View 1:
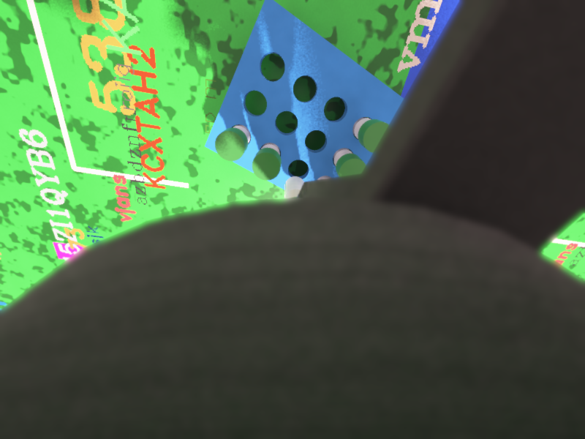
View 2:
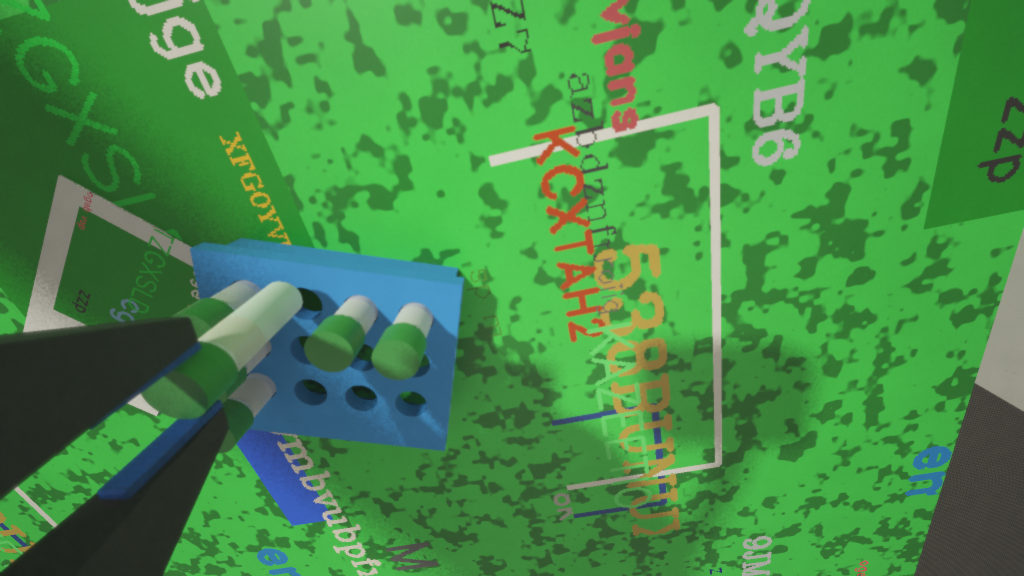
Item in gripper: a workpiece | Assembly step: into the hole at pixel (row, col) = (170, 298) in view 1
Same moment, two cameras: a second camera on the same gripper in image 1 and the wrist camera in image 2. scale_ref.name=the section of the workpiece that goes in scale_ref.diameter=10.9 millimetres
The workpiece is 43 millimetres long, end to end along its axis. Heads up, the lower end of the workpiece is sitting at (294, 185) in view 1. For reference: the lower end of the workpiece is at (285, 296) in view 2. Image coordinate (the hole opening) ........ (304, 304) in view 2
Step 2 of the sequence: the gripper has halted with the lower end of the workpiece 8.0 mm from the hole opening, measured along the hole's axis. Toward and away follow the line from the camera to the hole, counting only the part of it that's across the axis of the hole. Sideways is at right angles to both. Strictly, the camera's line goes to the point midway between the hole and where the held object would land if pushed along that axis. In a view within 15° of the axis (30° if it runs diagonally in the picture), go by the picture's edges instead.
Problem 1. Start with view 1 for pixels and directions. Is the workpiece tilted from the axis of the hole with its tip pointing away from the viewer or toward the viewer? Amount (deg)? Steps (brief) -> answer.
If it were straight, the workpiece would be seen about 21° from end-on
It's seen about 19° from end-on
Its tail end leans 21 - 19 = 2° toward the viewer, so its tip points away from the viewer
Answer: Away, 2 degrees

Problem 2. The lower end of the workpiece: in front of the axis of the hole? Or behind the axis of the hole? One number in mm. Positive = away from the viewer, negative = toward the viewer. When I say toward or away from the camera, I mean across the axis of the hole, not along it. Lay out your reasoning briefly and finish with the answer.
View 1: tip at (294, 185), hole at (298, 170)
View 2: tip at (285, 296), hole at (304, 304)
Let g be the gap along the axis, d the offset away from view 1's camera, and s the offset to the right in view 1
s ≈ -2.5 mm
In view 1 it looks 8.0 mm out along the axis: 0.3 g + 0.95 d + 0.03 s = 8.0
In view 2 it looks 1.8 mm out along the axis: 0.61 g - 0.19 d + 0.77 s = 1.8
Solving: g = 8.0 mm, d = 6.0 mm
Answer: +6.0
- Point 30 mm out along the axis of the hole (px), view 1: (300, 190)
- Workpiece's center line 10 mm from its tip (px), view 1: (295, 191)
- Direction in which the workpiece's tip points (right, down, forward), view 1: [-0.02, -0.45, 0.89]
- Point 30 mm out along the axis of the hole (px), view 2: (247, 356)
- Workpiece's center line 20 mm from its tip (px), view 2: (244, 332)
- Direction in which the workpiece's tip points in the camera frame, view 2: [0.00, -0.44, 0.90]
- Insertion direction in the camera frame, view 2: [0.00, -0.41, 0.91]
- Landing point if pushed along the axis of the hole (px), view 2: (298, 285)
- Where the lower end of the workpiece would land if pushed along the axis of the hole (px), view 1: (294, 180)
